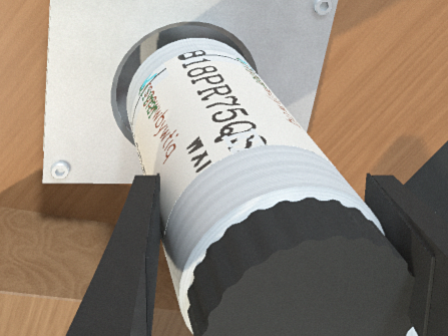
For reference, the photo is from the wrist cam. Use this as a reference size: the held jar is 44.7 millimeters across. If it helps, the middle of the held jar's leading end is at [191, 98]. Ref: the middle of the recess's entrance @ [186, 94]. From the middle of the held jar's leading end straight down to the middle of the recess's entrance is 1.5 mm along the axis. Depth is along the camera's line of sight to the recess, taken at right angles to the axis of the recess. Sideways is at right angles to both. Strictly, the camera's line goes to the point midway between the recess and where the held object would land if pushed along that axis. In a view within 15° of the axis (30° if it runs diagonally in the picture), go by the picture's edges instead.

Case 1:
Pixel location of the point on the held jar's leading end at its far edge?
[214, 143]
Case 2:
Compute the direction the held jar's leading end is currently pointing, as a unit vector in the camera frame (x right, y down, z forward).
[-0.21, -0.41, 0.89]
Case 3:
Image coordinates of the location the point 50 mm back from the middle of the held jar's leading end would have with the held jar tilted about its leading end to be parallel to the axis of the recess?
[231, 174]
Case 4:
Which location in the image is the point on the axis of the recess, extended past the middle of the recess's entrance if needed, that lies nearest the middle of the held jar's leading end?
[187, 96]
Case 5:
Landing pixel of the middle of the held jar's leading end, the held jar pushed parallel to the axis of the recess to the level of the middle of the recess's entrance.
[190, 96]
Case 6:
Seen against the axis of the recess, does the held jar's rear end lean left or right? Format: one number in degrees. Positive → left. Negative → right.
0.0
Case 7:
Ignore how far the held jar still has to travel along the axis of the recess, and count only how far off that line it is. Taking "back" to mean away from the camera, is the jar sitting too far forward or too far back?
too far back
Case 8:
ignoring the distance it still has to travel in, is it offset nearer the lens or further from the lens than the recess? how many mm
further from the lens, 1.5 mm
